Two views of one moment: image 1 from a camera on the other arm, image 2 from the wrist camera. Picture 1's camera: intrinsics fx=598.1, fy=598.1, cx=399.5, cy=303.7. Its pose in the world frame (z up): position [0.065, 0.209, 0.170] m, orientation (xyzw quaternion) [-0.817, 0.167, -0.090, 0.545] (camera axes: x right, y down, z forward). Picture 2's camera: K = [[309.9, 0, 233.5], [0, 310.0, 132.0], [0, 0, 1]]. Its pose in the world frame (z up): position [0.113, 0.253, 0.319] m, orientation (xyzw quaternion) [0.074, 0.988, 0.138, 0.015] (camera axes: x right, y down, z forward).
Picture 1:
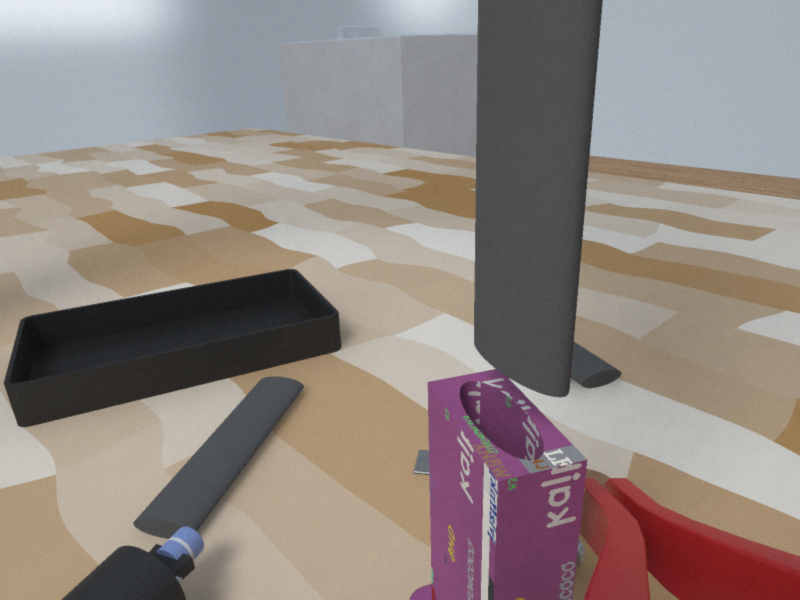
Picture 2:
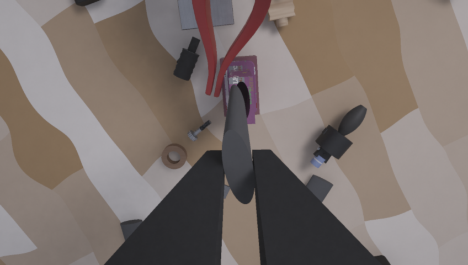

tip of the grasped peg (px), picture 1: [517, 363]
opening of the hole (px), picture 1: [498, 416]
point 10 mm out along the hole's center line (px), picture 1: [500, 369]
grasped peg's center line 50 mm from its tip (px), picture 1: [530, 68]
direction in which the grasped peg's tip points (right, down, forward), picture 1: [0.04, 0.92, 0.39]
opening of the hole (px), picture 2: [242, 101]
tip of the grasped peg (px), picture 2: [237, 104]
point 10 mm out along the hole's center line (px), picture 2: [242, 104]
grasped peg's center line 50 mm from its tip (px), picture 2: [237, 122]
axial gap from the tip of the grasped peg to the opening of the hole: 10.9 mm
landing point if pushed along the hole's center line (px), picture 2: [237, 101]
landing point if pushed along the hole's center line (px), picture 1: [515, 414]

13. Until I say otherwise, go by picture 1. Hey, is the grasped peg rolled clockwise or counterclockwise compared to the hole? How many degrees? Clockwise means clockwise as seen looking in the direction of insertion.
counterclockwise, 8°

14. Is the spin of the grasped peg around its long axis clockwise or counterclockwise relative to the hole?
counterclockwise

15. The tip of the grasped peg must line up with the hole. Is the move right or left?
left

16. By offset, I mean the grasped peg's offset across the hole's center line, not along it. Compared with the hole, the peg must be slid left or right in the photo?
Left

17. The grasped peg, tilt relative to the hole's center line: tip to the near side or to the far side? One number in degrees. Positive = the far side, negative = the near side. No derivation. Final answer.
0

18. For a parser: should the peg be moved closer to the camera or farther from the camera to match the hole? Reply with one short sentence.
It should be moved closer to the camera.

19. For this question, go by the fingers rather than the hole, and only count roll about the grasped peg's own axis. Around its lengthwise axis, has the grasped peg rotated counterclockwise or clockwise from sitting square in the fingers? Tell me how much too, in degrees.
counterclockwise, 11°
